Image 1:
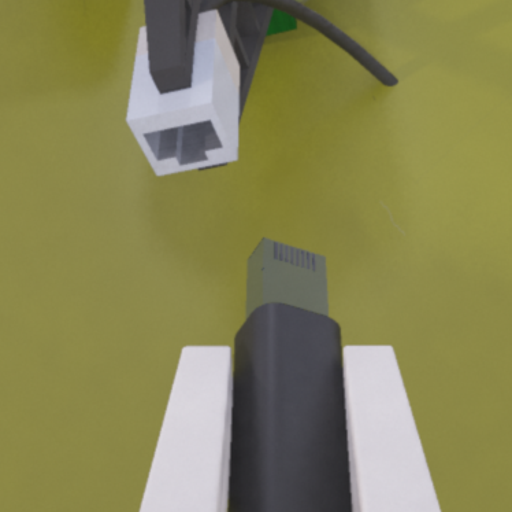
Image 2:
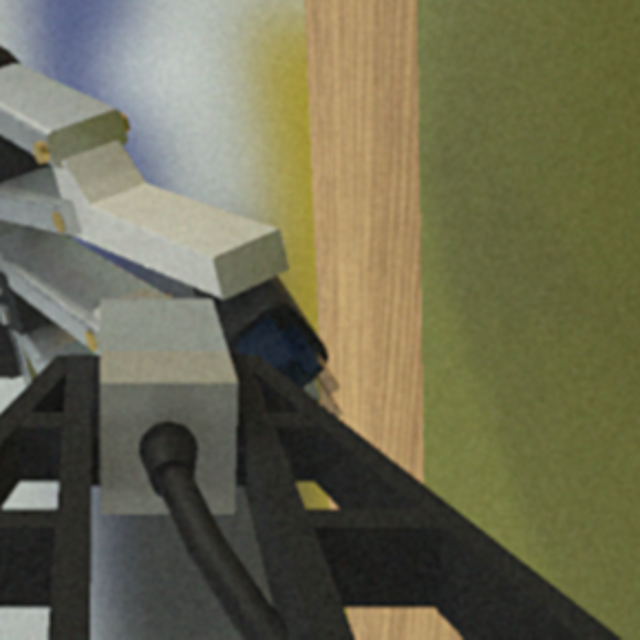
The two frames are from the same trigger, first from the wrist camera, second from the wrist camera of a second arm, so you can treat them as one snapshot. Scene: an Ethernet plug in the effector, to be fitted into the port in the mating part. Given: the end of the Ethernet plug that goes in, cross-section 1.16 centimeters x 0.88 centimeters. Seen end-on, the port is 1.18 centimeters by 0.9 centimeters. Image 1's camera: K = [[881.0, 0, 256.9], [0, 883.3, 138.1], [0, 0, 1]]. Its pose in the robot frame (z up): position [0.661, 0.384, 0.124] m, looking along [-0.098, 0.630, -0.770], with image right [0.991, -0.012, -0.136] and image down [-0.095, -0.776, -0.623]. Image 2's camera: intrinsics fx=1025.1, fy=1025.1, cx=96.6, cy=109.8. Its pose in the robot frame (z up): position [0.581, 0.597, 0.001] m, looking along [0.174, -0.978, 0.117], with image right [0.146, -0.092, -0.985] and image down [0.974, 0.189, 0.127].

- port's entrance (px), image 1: [183, 140]
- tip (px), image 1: [286, 257]
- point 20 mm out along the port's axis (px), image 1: [175, 236]
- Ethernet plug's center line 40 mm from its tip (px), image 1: [289, 485]
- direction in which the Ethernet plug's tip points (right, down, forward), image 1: [0.01, -0.68, 0.73]
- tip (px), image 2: [299, 400]
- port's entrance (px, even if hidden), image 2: [155, 353]
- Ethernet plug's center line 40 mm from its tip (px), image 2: [243, 298]
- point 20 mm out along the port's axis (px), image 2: [147, 297]
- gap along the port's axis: 11 mm
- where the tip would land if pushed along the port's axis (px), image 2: [317, 441]
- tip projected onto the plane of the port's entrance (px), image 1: [284, 205]

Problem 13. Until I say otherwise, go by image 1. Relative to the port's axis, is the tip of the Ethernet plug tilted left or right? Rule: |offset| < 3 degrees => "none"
none

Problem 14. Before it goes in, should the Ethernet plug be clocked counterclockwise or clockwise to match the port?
counterclockwise

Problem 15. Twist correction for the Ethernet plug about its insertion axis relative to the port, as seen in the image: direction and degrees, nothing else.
counterclockwise 41°

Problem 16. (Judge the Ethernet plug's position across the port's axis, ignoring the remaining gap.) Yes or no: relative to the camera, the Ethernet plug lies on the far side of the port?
Yes

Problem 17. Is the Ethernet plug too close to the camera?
No.

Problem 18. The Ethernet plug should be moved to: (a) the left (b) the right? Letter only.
a

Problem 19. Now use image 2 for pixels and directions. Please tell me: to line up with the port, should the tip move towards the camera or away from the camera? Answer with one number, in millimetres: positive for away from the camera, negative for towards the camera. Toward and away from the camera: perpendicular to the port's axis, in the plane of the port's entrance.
-17

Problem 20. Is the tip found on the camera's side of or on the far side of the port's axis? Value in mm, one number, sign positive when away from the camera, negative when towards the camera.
17
